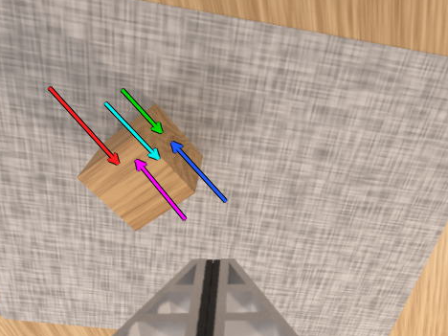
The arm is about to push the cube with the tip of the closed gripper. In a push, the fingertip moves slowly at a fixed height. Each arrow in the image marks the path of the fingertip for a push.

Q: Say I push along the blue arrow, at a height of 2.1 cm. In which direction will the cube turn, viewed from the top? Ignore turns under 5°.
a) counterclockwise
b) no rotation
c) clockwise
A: a
